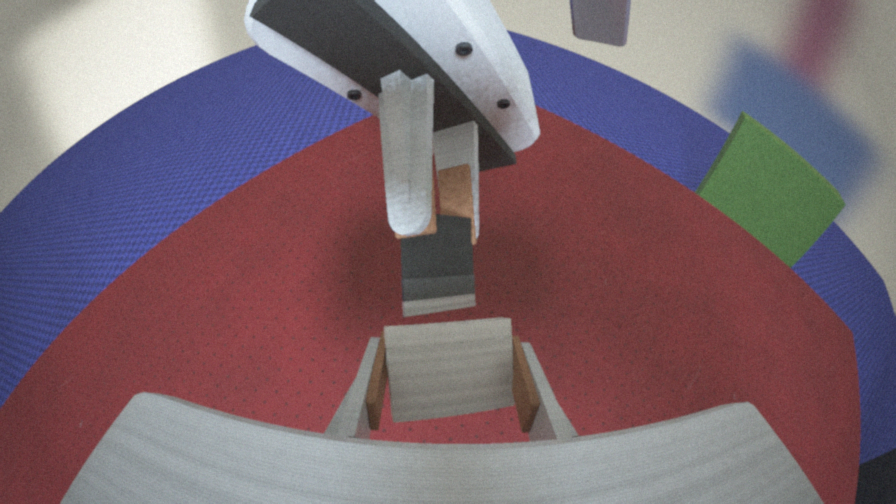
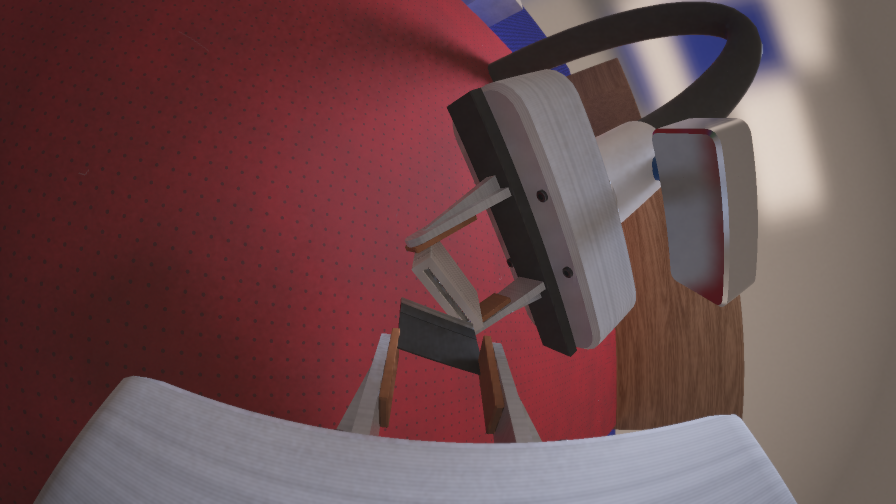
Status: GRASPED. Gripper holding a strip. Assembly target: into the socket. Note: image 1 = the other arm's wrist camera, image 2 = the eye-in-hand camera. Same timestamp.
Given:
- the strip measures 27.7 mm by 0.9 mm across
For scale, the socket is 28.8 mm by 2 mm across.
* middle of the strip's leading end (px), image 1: (442, 310)
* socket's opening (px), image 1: (447, 323)
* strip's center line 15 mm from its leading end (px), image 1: (440, 259)
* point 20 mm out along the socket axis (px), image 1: (443, 252)
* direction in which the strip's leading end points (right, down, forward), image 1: [0.04, 1.00, -0.05]
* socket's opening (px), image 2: (449, 299)
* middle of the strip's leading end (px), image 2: (437, 311)
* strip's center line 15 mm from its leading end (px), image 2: (440, 336)
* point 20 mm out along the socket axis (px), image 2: (450, 333)
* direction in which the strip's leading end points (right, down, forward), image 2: [-0.08, -0.35, 0.93]
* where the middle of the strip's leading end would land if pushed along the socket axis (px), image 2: (437, 306)
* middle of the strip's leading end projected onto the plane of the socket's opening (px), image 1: (443, 322)
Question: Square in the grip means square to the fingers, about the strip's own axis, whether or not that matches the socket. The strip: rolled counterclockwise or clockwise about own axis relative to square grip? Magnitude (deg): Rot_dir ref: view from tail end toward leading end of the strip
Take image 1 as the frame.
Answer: 19.5 degrees clockwise
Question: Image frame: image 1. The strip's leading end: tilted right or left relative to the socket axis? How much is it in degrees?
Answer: 1.2 degrees left
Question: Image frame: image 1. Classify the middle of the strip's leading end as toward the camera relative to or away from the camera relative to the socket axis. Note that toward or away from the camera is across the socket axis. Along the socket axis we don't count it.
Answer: away
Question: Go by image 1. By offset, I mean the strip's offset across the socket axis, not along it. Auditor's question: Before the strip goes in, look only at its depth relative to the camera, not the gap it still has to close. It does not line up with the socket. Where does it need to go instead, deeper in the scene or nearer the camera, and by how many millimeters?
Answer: Nearer the camera, 5 mm
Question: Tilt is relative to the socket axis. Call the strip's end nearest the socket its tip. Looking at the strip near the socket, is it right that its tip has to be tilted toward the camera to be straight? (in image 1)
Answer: Yes
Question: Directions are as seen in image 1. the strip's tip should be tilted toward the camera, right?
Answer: yes
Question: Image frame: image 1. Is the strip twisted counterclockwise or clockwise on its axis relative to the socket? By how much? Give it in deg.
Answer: 29.9 degrees counterclockwise
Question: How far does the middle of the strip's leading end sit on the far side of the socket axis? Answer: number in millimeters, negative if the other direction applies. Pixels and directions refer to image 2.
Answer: 3
